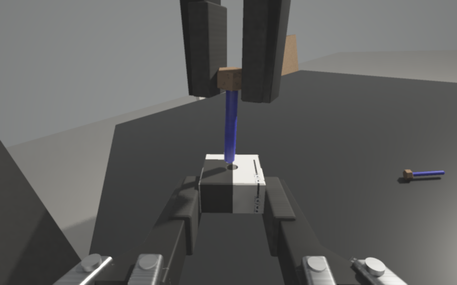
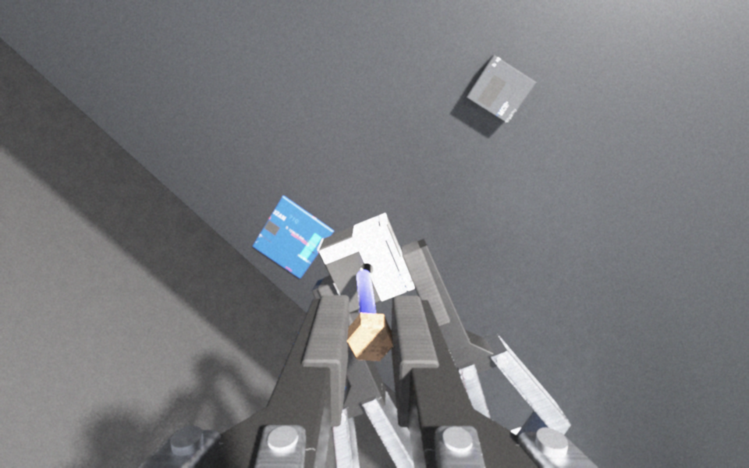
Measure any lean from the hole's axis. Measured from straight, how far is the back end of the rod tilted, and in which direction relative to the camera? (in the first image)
6°, toward the camera
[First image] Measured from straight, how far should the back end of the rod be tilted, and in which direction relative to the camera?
6°, away from the camera
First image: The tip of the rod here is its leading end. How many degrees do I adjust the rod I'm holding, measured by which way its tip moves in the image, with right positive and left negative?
2°
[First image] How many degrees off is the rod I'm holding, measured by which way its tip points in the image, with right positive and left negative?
-2°
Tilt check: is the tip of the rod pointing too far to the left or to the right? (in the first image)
left
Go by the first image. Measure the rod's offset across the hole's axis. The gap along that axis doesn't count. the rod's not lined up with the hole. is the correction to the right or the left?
to the right
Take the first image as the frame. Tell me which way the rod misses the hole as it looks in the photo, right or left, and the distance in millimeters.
Left, 1 millimeter
